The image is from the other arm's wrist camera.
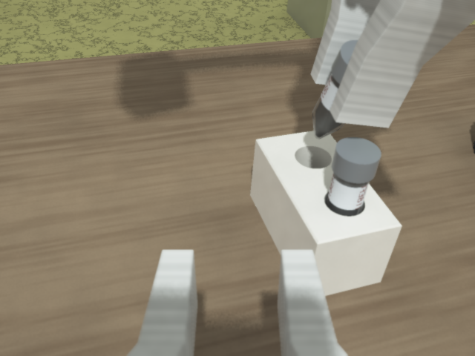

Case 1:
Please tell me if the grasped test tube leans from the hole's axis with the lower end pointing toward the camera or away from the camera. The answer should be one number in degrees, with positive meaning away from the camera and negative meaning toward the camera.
14
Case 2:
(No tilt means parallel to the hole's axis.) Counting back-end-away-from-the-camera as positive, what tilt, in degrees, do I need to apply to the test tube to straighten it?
14 degrees
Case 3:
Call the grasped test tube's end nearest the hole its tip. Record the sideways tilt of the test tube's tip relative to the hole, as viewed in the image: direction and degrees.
Left, 12°
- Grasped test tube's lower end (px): [317, 135]
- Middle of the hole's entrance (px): [313, 157]
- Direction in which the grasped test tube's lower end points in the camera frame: [-0.21, 0.53, 0.82]
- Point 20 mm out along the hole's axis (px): [320, 120]
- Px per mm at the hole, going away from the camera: 1.3
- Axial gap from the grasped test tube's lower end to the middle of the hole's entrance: 12 mm
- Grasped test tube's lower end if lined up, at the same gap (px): [317, 134]
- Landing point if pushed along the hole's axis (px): [313, 158]
